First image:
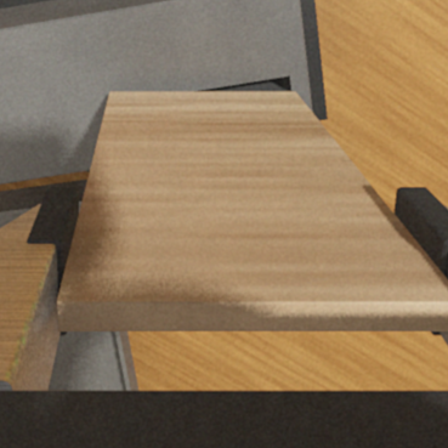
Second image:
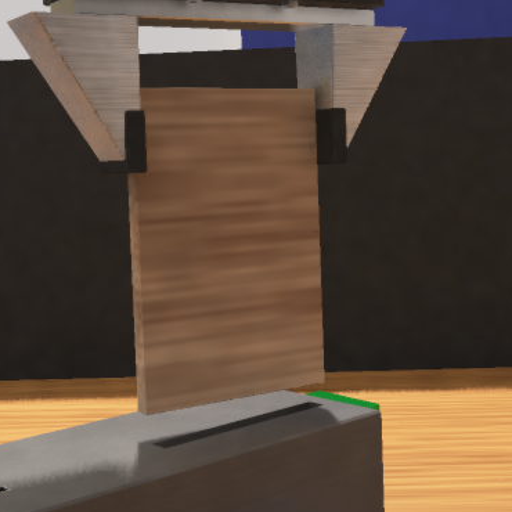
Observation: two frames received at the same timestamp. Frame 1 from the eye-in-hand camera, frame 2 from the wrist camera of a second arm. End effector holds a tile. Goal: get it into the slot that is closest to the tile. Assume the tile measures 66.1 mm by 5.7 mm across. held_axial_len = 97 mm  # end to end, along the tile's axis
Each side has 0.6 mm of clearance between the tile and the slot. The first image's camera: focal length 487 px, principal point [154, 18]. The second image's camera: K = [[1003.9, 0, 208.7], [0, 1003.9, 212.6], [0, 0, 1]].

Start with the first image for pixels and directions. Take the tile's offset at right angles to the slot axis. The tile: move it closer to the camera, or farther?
Farther

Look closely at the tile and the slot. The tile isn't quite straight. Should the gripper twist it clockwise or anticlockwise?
anticlockwise
